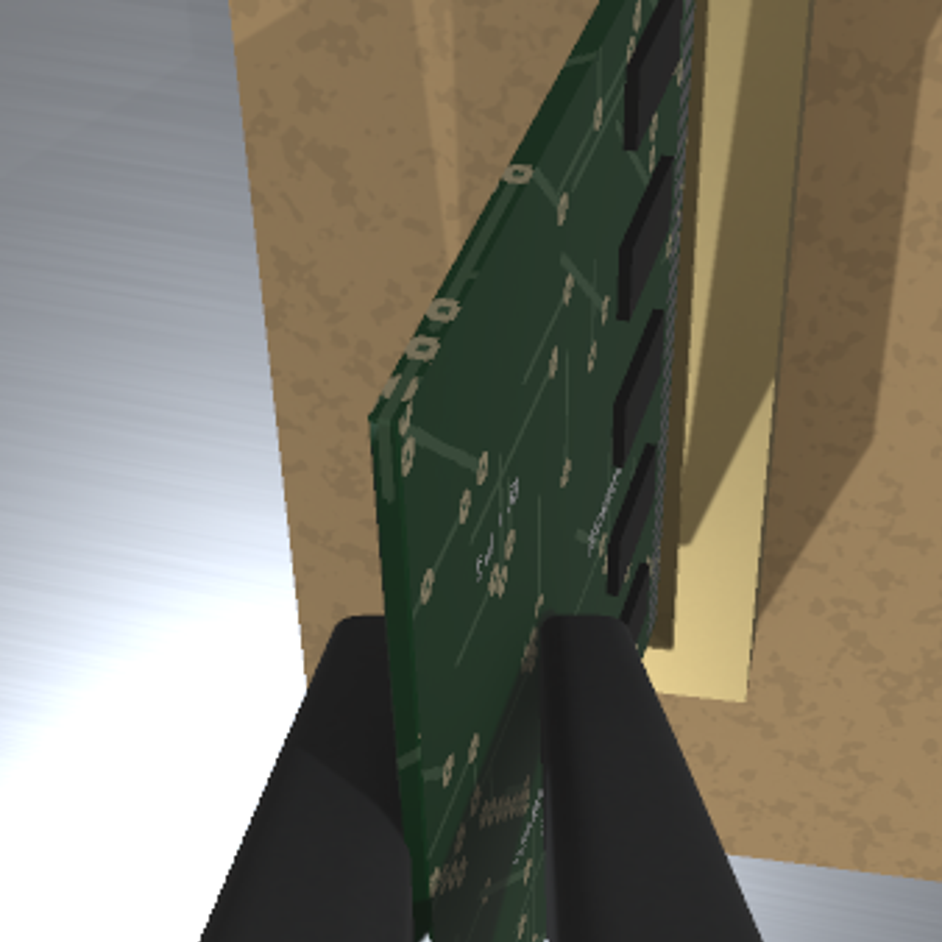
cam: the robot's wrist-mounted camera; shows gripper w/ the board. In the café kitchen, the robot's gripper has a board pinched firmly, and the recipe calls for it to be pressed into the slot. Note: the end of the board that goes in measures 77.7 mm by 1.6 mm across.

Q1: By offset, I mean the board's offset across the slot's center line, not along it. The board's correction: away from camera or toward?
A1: Away from the camera.
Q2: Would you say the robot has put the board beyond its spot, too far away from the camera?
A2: No
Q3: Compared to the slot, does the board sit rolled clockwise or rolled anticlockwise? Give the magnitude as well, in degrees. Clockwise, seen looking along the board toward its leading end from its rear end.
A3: 1 deg clockwise
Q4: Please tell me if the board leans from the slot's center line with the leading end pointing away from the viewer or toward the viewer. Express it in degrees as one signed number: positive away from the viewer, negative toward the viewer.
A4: -6
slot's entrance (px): (674, 319)
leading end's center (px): (667, 299)
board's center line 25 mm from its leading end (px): (595, 476)
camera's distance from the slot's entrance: 17.7 cm
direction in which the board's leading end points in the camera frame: [0.29, -0.69, 0.66]
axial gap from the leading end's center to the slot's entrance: 7.1 mm
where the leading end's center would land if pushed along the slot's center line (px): (677, 261)
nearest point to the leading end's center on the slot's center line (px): (664, 359)
